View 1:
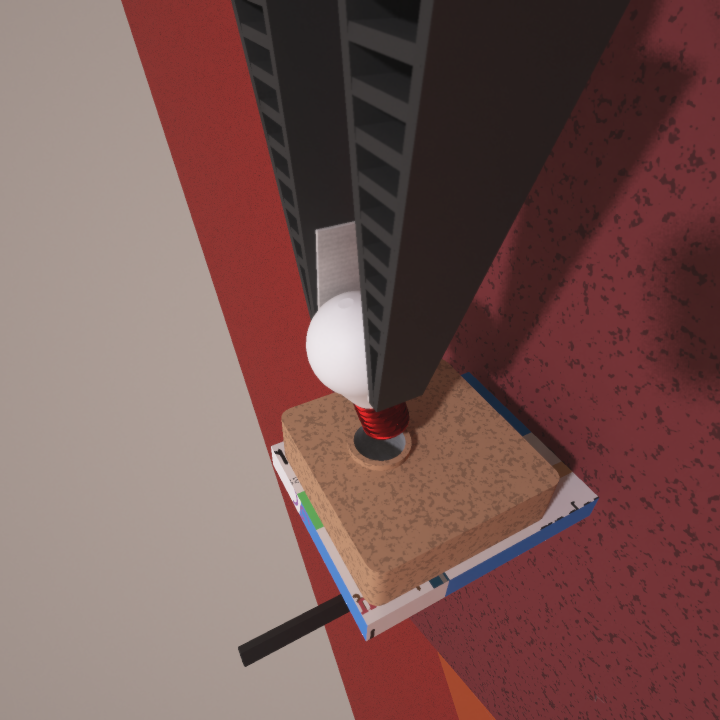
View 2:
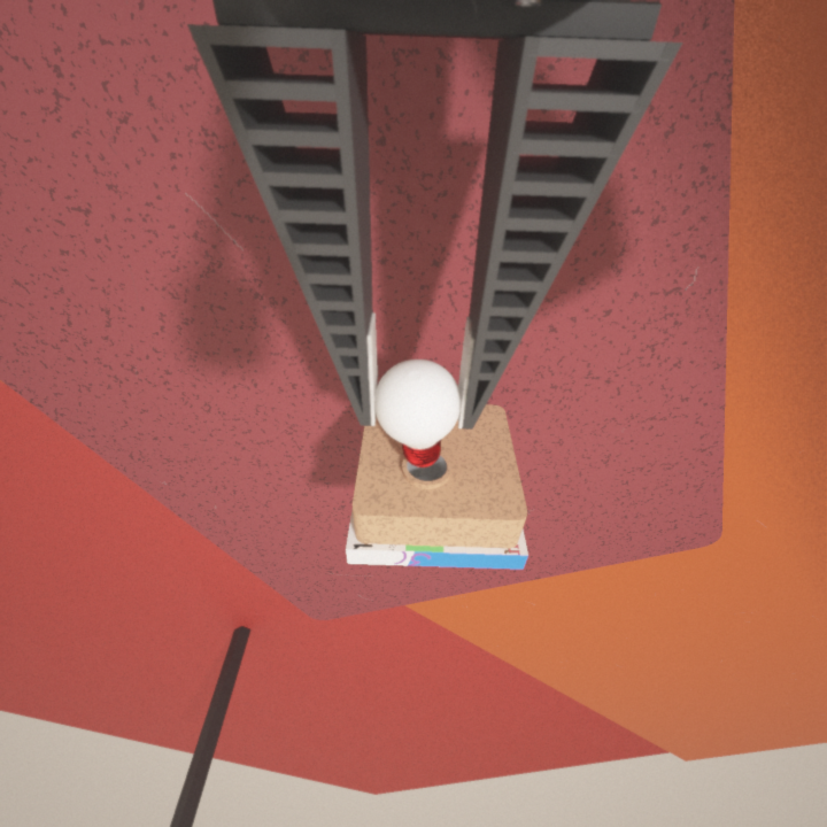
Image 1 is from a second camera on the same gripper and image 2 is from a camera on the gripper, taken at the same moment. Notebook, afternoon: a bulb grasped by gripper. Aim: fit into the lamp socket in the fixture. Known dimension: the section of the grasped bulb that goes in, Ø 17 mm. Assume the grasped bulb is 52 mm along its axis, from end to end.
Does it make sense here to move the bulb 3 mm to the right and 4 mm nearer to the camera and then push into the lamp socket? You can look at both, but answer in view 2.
Not yet. Tilt the bulb's back end 4 degrees to the right and 16 degrees further from the camera, pivoting on its leading end. Then make that move, and guide it straight in.
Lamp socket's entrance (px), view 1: (379, 440)
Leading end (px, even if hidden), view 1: (386, 421)
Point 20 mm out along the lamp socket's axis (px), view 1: (382, 398)
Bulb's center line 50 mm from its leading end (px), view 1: (347, 309)
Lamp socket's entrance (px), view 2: (427, 465)
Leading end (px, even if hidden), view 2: (422, 451)
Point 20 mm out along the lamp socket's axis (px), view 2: (429, 432)
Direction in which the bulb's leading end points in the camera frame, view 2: [0.06, 0.56, 0.82]
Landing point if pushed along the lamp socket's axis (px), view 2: (421, 459)
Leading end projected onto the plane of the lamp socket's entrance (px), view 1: (385, 431)

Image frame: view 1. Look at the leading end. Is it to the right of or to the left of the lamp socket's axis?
Right

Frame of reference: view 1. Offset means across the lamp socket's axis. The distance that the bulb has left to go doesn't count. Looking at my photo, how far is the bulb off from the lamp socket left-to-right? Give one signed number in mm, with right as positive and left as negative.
+2 mm

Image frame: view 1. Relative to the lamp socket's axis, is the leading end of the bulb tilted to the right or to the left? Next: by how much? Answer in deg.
Right, 16 degrees
